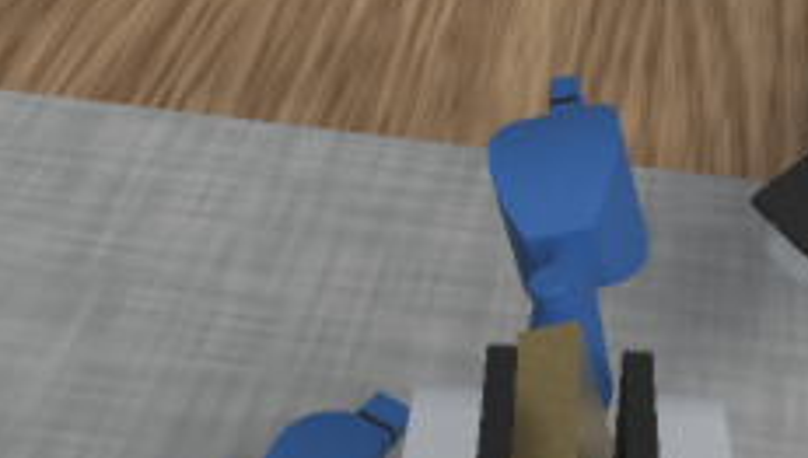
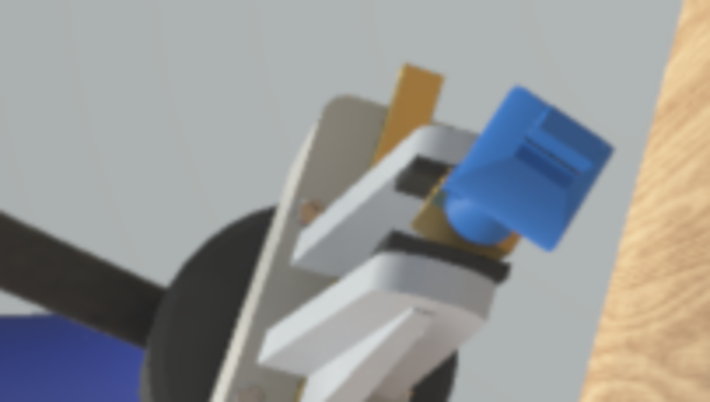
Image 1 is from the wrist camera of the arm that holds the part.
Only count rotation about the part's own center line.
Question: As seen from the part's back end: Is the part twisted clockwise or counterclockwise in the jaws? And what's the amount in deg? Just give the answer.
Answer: 16° counterclockwise
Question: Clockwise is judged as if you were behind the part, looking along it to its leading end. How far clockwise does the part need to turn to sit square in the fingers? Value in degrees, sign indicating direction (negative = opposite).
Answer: 16
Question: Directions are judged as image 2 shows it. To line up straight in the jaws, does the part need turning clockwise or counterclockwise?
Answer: Counterclockwise
